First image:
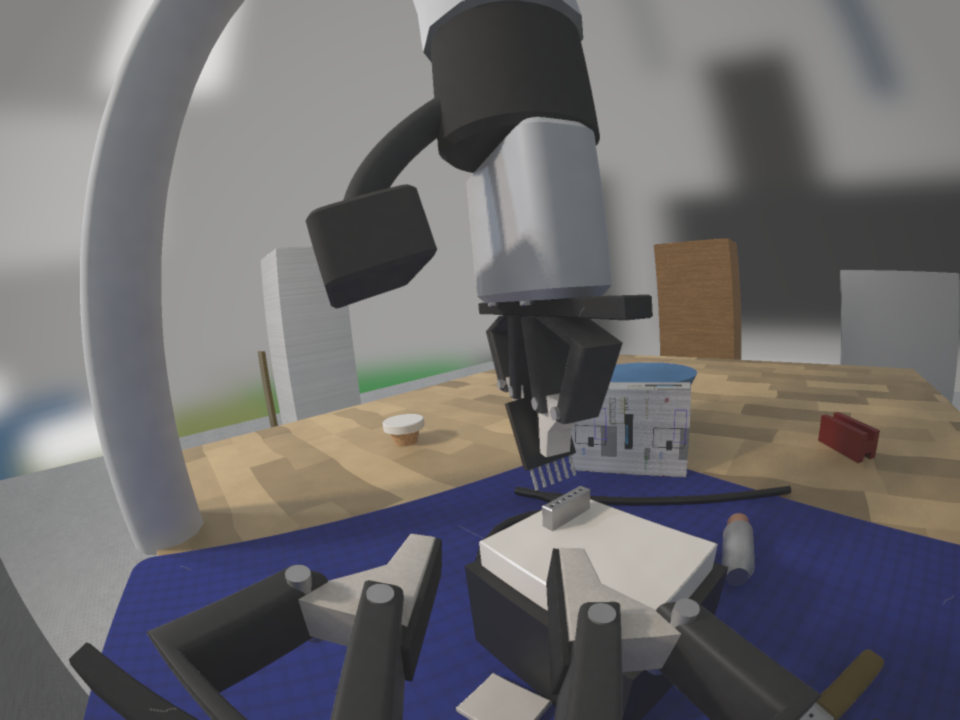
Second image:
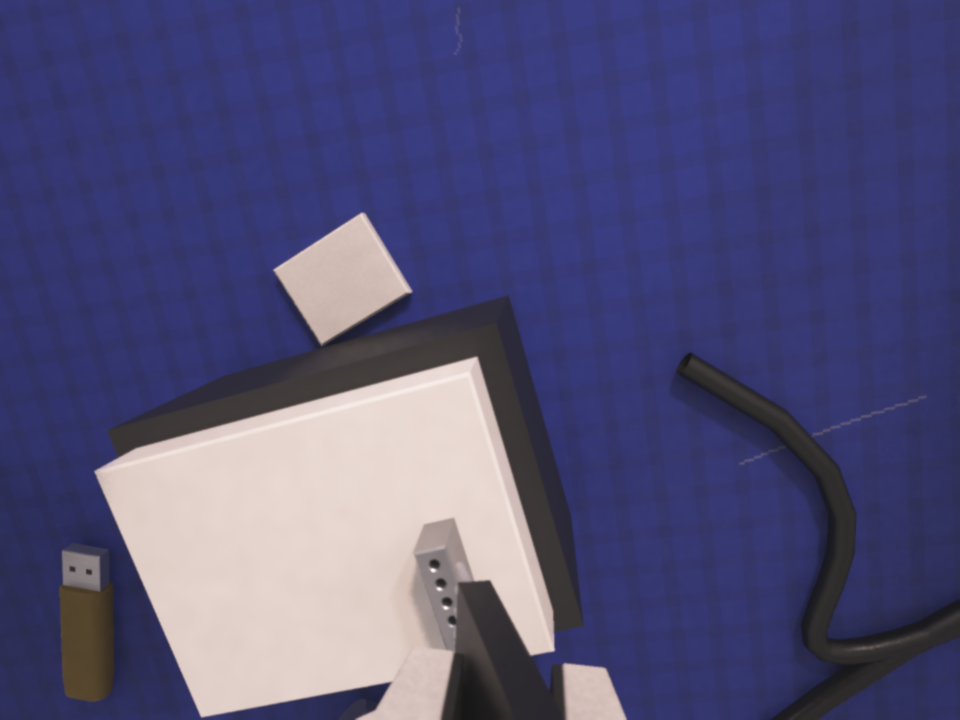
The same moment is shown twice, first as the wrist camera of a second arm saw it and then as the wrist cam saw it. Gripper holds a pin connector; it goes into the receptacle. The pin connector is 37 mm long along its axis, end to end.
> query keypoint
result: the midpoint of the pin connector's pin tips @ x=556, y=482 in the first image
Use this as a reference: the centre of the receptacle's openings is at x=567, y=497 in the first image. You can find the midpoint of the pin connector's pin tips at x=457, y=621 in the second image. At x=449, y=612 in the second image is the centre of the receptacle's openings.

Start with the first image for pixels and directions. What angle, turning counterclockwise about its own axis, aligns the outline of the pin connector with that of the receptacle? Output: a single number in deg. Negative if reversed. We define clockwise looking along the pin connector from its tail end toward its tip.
19.3

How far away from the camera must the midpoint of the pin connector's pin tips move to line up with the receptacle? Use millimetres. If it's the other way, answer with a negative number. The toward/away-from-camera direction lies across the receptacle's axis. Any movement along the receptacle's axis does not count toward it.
-0.1

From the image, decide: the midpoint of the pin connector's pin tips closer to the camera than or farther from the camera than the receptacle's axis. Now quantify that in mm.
farther, 0.1 mm

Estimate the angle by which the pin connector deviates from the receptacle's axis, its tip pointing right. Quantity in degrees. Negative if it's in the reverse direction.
14.1

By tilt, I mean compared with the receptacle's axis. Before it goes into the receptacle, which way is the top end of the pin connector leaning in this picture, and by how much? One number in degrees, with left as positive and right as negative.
14.1°

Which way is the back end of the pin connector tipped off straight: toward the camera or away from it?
The back end is tipped away from the camera.

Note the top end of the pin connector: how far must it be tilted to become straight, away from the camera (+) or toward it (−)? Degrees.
-14.1°
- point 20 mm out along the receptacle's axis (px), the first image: x=566, y=452
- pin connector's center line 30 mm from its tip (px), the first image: x=535, y=411
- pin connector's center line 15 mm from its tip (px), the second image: x=480, y=685
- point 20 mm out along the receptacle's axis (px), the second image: x=428, y=706
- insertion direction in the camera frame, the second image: [0.09, -0.21, 0.97]
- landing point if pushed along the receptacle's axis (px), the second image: x=463, y=593
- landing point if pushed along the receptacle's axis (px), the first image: x=556, y=497
